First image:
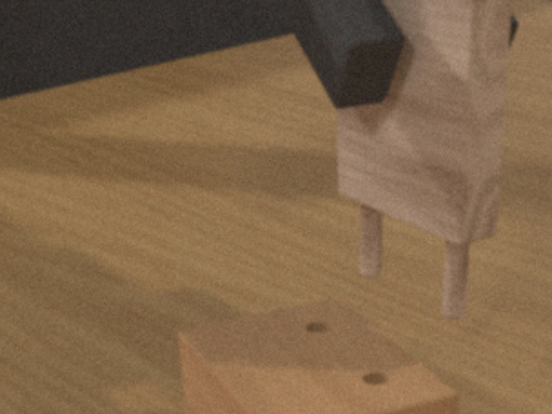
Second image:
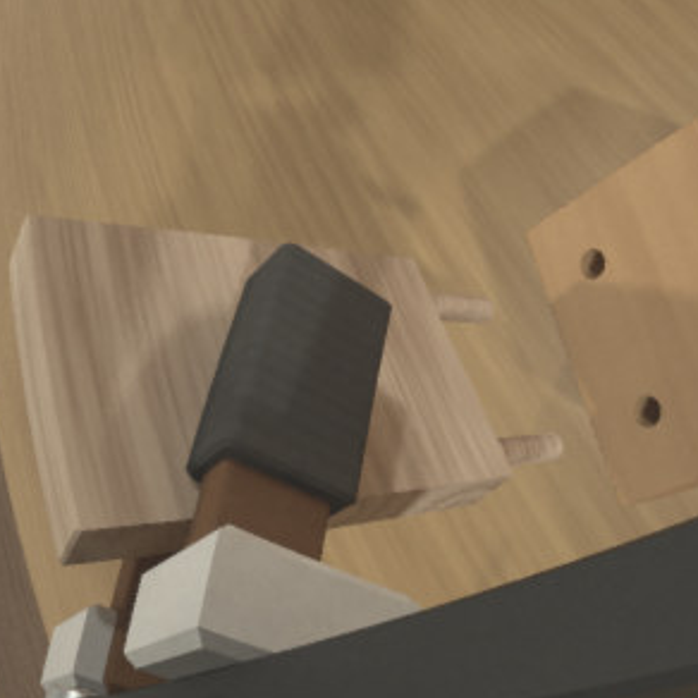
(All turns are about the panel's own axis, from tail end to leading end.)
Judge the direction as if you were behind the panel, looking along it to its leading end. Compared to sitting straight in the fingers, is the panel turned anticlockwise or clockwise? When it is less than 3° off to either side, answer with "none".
Anticlockwise
